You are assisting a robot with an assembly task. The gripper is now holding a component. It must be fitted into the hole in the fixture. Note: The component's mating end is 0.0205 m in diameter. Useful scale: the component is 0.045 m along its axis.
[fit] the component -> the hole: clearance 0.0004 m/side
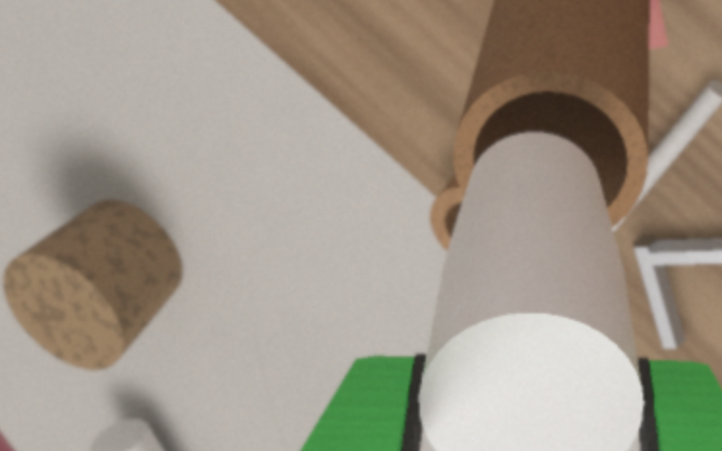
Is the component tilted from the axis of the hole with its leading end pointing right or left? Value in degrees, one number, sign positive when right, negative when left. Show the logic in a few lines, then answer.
Leading end at [534, 192]
30 mm back along its center line: [532, 322]
If it were straight, that would be at [512, 329]
The difference has a component of 18.3 px right
At about 9.38 px/mm, that's 18.3 / 9.38 = 2.0 mm
Its rear end leans asin(2.0 / 30) = 4° that way, so its leading end points left
=> -4
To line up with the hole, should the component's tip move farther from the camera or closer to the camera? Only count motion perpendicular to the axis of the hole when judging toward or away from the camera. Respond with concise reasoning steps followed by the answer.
Leading end at [534, 192], hole at [550, 162]
Gap along the axis ≈ 14.9 mm
Pushed straight in, it lands at [542, 138]
Its miss has a component of 21.9 px closer to the camera
Scale that way ≈ 6.56 px/mm
Offset = 21.9 / 6.56 = 3.3 mm
=> Farther
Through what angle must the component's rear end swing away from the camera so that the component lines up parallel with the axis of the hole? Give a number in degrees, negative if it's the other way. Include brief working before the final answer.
Leading end at [534, 192]
30 mm back along its center line: [532, 322]
If it were straight, that would be at [512, 329]
The difference has a component of 9.6 px closer to the camera
At about 7.65 px/mm, that's 9.6 / 7.65 = 1.3 mm
Its rear end leans asin(1.3 / 30) = 2° that way, so its leading end points farther from the camera
=> 2
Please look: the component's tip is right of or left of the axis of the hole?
Left
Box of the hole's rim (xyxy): [473, 91, 627, 228]
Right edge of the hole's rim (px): [626, 173]
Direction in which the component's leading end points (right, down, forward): [0.02, -0.53, 0.85]
